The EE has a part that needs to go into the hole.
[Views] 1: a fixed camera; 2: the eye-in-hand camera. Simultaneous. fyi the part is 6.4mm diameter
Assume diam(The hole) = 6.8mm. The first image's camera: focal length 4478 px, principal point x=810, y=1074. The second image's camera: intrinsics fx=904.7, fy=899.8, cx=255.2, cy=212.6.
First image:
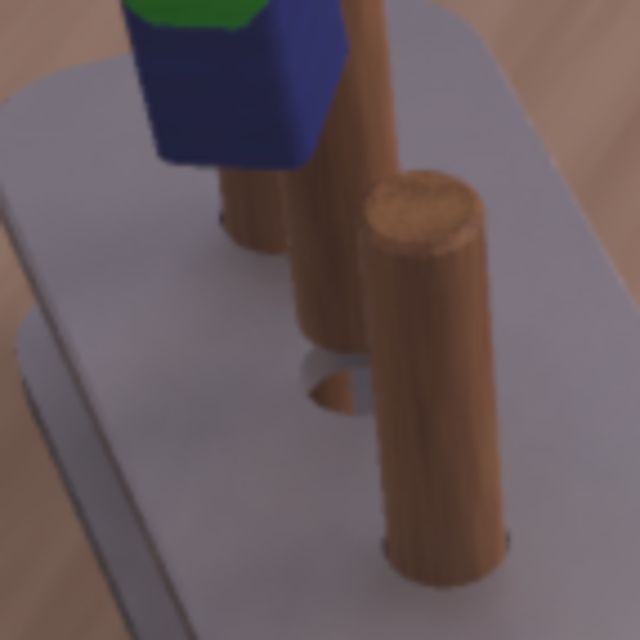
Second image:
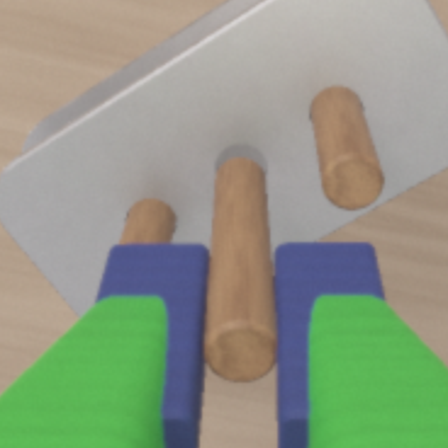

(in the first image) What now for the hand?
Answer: It's lined up and straight, so push it straight in.
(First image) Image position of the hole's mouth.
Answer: x=359, y=373
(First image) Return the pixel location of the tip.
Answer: x=355, y=319
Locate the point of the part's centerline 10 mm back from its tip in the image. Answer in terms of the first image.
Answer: x=340, y=181
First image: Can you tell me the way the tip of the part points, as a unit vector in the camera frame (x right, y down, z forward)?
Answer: [0.00, 0.60, 0.80]
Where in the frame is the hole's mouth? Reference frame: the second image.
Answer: x=241, y=168
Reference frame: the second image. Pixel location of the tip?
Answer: x=240, y=179
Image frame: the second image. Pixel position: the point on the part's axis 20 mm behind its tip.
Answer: x=240, y=252
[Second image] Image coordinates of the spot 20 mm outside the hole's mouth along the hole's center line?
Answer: x=237, y=236
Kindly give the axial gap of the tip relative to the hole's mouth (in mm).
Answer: 4
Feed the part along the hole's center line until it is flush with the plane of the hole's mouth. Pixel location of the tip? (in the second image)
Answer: x=241, y=168
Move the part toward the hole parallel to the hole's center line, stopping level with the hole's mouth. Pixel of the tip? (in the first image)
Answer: x=360, y=373
